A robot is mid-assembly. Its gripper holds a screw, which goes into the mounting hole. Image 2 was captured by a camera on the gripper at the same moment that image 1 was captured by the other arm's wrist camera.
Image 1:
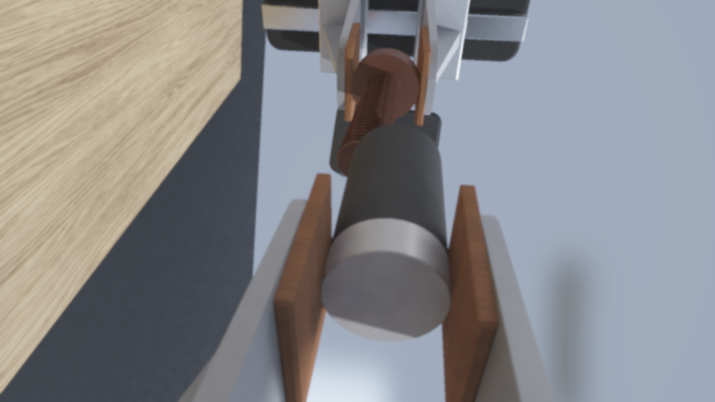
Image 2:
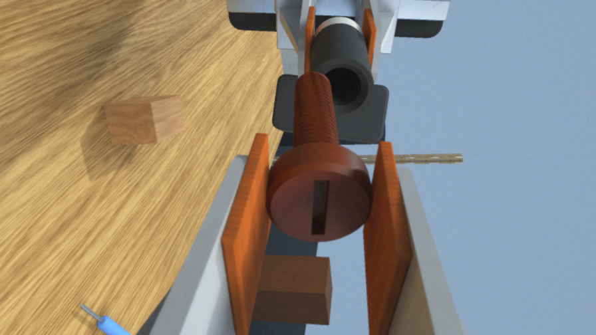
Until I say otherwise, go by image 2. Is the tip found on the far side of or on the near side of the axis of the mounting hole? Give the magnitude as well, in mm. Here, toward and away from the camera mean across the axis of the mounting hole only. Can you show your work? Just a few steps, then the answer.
Tip at [312, 87], mounting hole at [340, 90]
Gap along the axis ≈ 0.4 mm
Pushed straight in, it lands at [312, 86]
Its miss has a component of 3.0 px to the near side
Scale that way ≈ 3.37 px/mm
Offset = 3.0 / 3.37 = 0.9 mm
Answer: near side, 0.9 mm
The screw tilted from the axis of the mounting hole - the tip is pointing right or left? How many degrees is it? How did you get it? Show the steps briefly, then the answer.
Tip at [312, 87]
30 mm back along its center line: [316, 150]
If it were straight, that would be at [307, 150]
The difference has a component of 9.2 px right
At about 4.77 px/mm, that's 9.2 / 4.77 = 1.9 mm
Its tail end leans asin(1.9 / 30) = 4° that way, so its tip points left
Answer: left, 4°
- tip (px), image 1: [359, 162]
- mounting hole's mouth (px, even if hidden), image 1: [396, 164]
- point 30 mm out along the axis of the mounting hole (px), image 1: [401, 104]
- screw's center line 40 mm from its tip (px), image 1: [384, 89]
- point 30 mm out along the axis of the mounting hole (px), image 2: [343, 153]
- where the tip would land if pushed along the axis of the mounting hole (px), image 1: [358, 163]
